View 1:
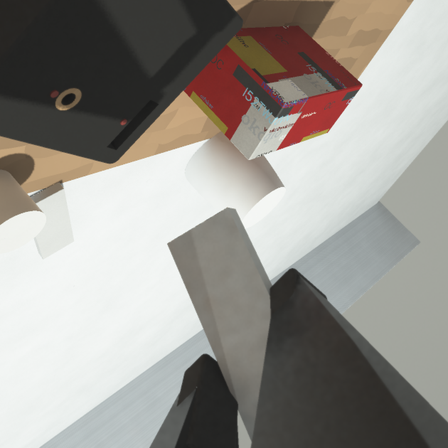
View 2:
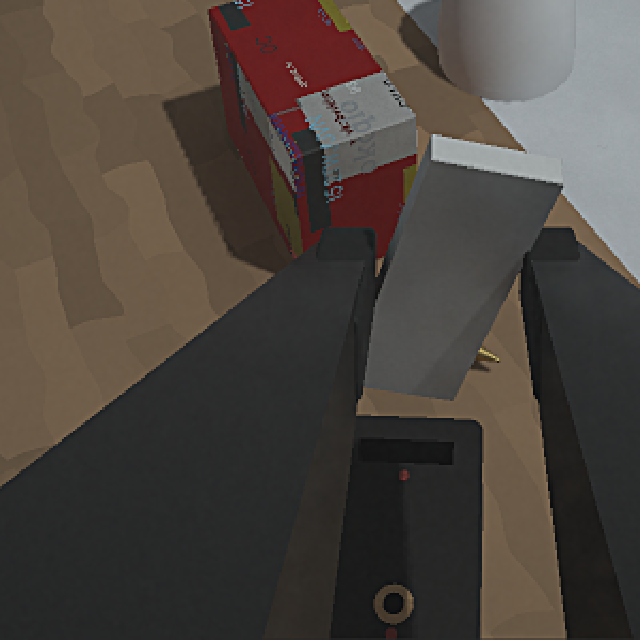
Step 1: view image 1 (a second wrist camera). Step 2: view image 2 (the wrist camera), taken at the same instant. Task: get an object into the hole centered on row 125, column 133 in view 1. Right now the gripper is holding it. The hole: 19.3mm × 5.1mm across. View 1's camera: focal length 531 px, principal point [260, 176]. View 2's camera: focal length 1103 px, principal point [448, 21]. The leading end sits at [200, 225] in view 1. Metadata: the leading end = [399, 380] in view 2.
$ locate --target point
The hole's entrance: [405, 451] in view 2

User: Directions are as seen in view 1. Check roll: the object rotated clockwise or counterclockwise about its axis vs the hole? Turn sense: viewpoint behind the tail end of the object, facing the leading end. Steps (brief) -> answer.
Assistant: Across its leading end, its midline runs from [171, 243] to [231, 207]
Matched to the hole, that would run from [170, 243] to [232, 207]
So it's rolled about 2° counterclockwise
=> Counterclockwise

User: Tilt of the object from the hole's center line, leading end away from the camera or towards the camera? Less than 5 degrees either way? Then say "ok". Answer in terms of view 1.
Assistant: ok

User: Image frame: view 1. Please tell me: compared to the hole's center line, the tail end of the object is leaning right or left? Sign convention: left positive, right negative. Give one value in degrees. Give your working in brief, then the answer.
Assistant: Leading end at [200, 225]
30 mm back along its center line: [251, 337]
If it were straight, that would be at [279, 317]
The difference has a component of 34.0 px left
At about 4.27 px/mm, that's 34.0 / 4.27 = 8.0 mm
Its tail end leans asin(8.0 / 30) = 15° that way, so its leading end points right
=> 15

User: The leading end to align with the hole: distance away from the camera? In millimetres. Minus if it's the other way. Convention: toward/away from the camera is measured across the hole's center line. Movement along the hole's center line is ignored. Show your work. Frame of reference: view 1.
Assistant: View 1: leading end at [200, 225], hole at [133, 125]
View 2: leading end at [399, 380], hole at [405, 451]
Let g be the gap along the axis, d the offset away from view 1's camera, and s the offset to the right in view 1
s ≈ -3.8 mm
In view 1 it looks 29.9 mm out along the axis: 0.86 g + 0.5 d + 0.01 s = 29.9
In view 2 it looks 11.3 mm out along the axis: 0.52 g + 0.79 d + 0.32 s = 11.3
Solving: g = 41.5 mm, d = -11.5 mm
=> 11.5
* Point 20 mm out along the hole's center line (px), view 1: [173, 172]
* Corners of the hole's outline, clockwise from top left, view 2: [359, 437], [454, 441], [453, 465], [356, 461]
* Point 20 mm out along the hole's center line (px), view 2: [403, 393]
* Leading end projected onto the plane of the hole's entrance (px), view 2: [404, 506]
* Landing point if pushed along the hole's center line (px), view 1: [109, 118]
